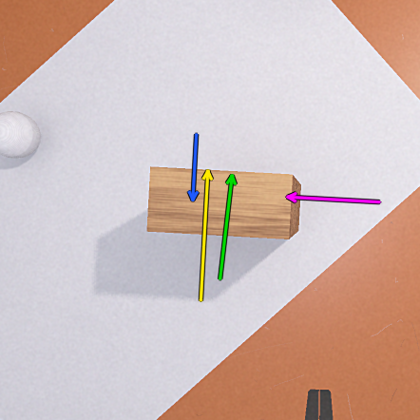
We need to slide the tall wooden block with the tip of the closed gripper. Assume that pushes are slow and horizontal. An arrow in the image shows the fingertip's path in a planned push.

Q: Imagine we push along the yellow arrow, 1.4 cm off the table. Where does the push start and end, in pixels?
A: From (200, 300) to (207, 171)

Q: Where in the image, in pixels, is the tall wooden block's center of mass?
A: (237, 204)

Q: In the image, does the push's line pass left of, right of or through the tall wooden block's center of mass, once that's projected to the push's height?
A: Left of it

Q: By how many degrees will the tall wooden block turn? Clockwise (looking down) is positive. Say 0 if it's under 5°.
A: 32
